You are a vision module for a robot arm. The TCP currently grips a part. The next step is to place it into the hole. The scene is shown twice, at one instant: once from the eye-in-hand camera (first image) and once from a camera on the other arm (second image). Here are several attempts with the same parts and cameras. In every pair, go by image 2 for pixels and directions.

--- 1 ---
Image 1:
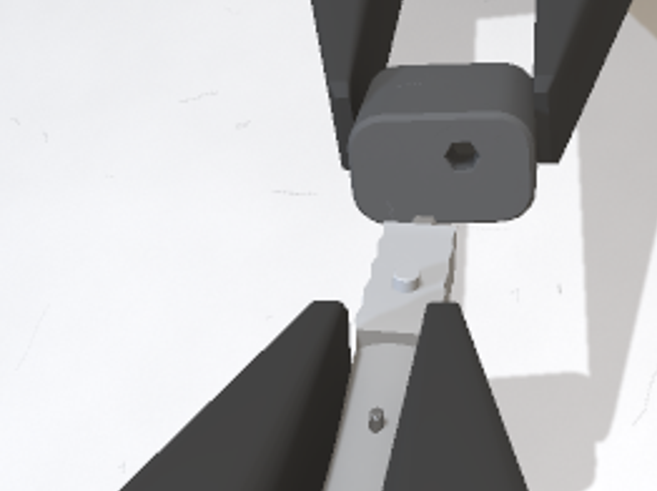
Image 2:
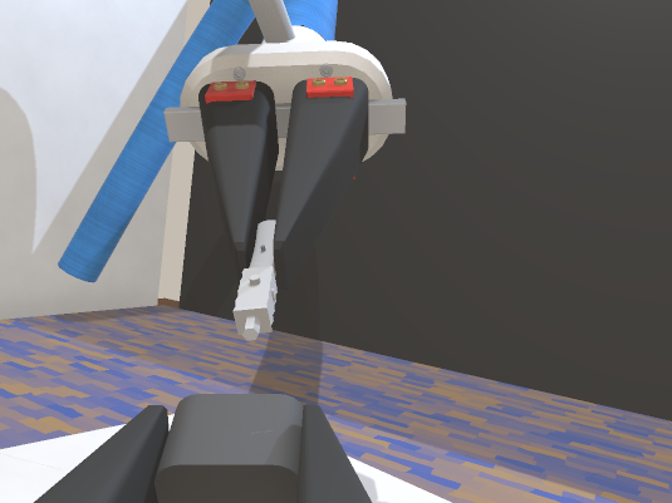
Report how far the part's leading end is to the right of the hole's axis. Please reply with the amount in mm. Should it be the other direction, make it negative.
2
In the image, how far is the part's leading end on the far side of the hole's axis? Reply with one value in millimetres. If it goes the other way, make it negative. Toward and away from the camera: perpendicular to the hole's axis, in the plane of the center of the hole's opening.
-3
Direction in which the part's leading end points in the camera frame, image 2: [0.00, 0.48, -0.88]

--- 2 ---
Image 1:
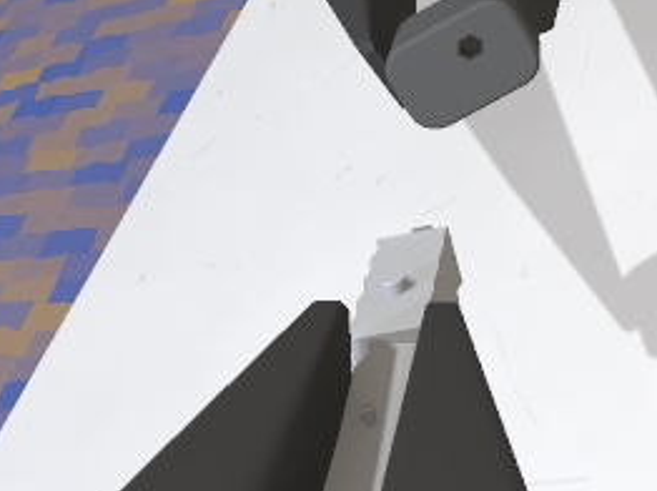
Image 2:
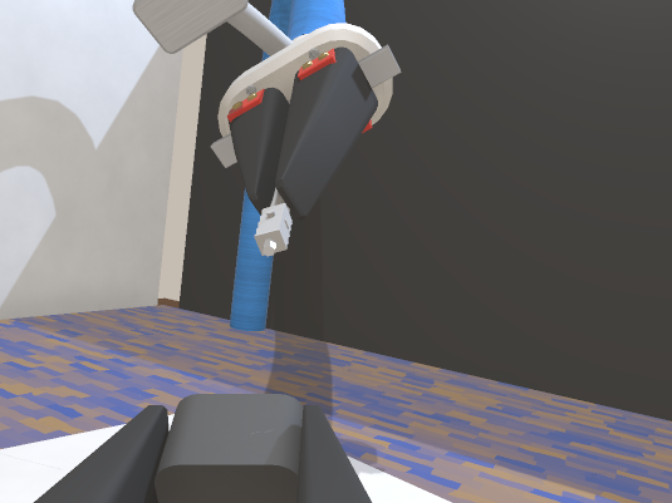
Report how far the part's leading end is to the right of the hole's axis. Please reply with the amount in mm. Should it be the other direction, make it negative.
2
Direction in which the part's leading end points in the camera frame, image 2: [-0.04, 0.48, -0.87]

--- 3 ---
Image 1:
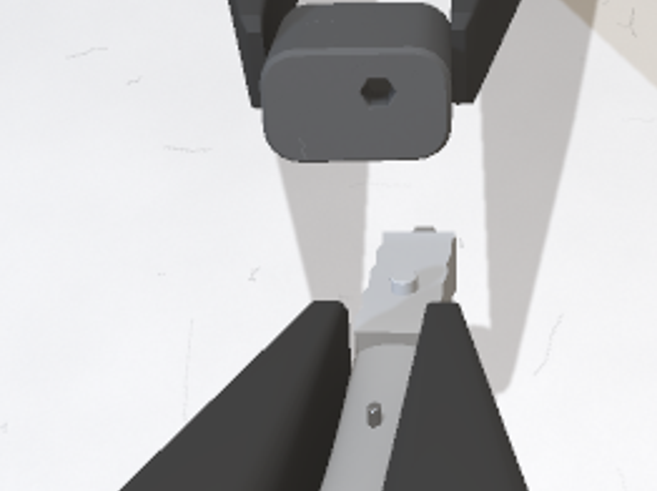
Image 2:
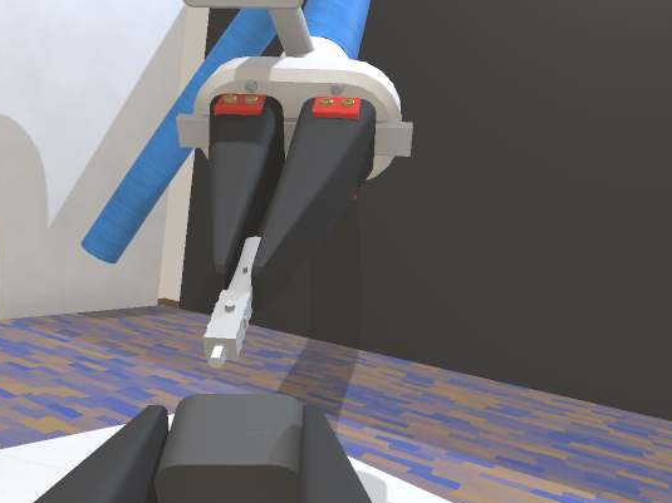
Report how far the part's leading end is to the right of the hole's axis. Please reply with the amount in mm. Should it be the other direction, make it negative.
-4
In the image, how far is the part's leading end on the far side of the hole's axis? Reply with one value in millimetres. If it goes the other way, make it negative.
8
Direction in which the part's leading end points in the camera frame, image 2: [-0.09, 0.53, -0.84]

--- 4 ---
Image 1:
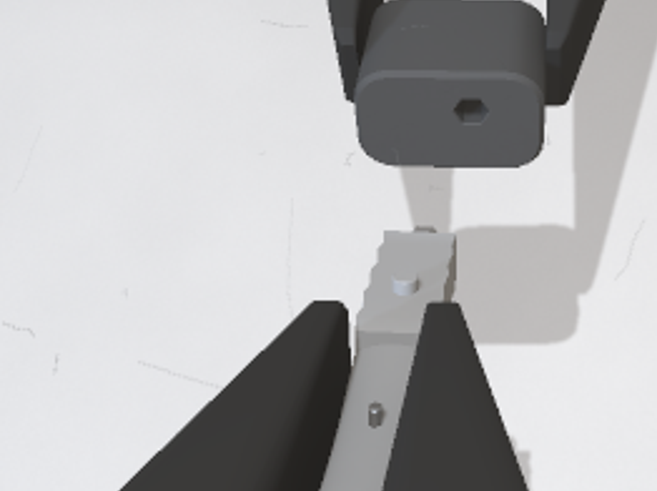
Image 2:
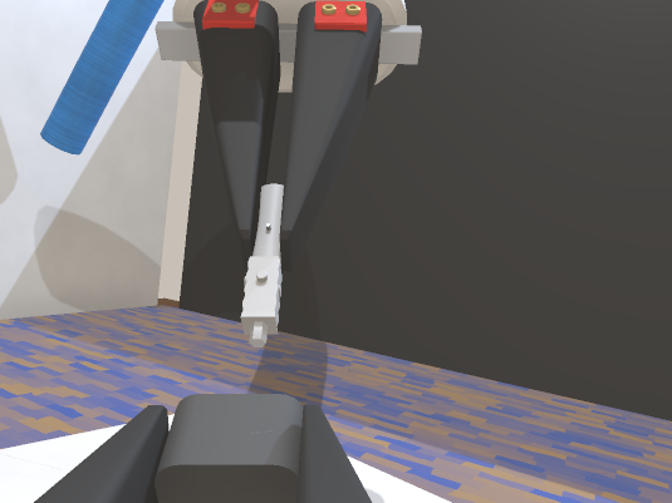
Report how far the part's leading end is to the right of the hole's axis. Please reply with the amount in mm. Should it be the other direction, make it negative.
4
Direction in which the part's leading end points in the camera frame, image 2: [-0.01, 0.72, -0.69]

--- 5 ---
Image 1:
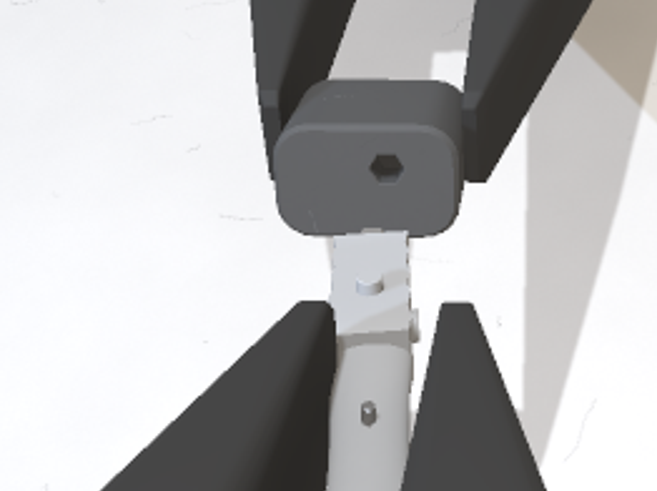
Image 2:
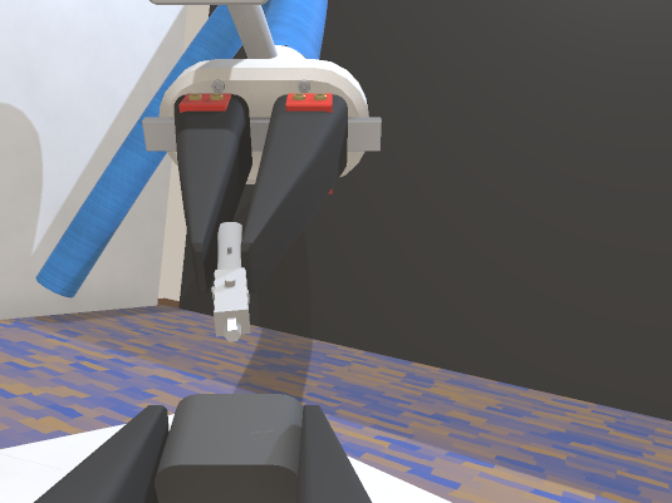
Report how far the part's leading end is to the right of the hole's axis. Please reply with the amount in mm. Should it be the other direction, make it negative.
-2
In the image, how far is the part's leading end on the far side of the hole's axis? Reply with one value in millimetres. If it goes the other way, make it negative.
-1
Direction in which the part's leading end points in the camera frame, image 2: [0.16, 0.48, -0.86]

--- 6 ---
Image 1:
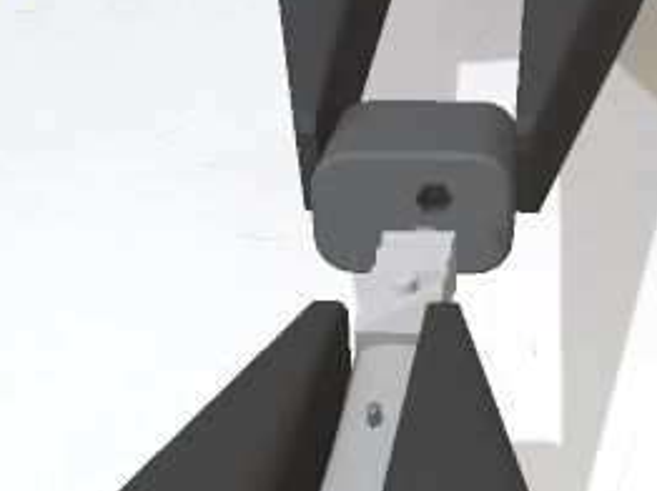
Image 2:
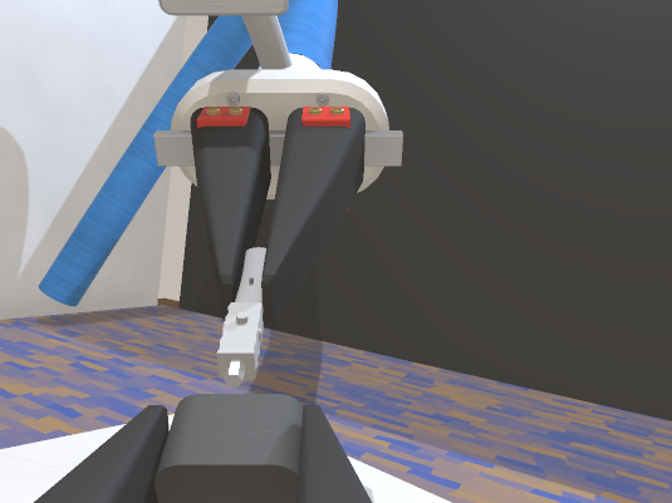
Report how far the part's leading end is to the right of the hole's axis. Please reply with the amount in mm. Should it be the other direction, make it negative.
0
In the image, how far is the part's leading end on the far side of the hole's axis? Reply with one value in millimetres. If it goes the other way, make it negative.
0
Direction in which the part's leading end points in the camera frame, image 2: [0.00, 0.48, -0.88]
